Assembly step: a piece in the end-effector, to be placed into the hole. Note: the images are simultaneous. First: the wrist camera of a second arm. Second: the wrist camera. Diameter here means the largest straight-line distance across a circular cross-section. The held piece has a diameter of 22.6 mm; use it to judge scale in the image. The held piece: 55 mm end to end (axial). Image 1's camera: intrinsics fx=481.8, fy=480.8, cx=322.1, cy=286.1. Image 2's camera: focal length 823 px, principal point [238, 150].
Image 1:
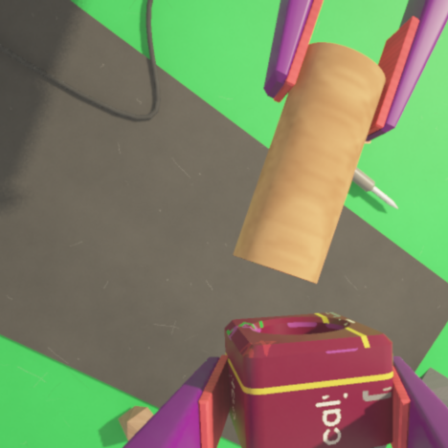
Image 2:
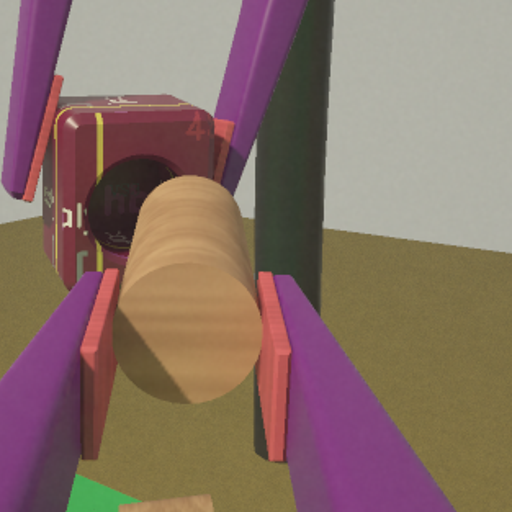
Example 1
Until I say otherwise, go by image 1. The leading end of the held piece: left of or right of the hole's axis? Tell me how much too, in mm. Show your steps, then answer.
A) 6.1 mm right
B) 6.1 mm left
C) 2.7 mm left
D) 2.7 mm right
Tip at [275, 269], hole at [300, 324]
Gap along the axis ≈ 14.9 mm
Pushed straight in, it lands at [277, 326]
Its miss has a component of 23.5 px left
Scale that way ≈ 3.83 px/mm
Offset = 23.5 / 3.83 = 6.1 mm
So: B

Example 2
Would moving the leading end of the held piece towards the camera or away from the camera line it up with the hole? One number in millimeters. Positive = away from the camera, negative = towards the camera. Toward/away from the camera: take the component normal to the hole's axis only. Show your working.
Image 1: tip at [275, 269], hole at [300, 324]
Image 2: tip at [190, 226], hole at [141, 211]
Let g be the gap along the axis, d the offset away from image 1's camera, and s the offset to the right in image 1
s ≈ -6.1 mm
In image 1 it looks 14.4 mm out along the axis: 0.98 g + 0.18 d = 14.4
In image 2 it looks -4.6 mm across the axis (down is positive): 0.85 d + 0.52 s = -4.6
Solving: g = 15.0 mm, d = -1.7 mm
So: 1.7

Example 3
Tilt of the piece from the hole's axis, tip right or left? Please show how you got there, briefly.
Tip at [275, 269]
50 mm back along its center line: [337, 85]
If it were straight, that would be at [268, 67]
The difference has a component of 69.3 px right
At about 3.97 px/mm, that's 69.3 / 3.97 = 17.5 mm
Its back end leans asin(17.5 / 50) = 20° that way, so its tip points left
So: Left

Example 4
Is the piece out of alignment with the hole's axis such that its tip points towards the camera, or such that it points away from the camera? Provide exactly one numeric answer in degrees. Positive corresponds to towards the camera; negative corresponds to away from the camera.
4
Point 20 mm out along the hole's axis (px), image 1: [298, 249]
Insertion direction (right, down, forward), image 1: [0.02, 0.99, 0.10]
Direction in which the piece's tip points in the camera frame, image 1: [-0.32, 0.95, -0.01]
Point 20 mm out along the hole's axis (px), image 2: [169, 237]
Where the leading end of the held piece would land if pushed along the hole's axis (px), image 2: [167, 208]
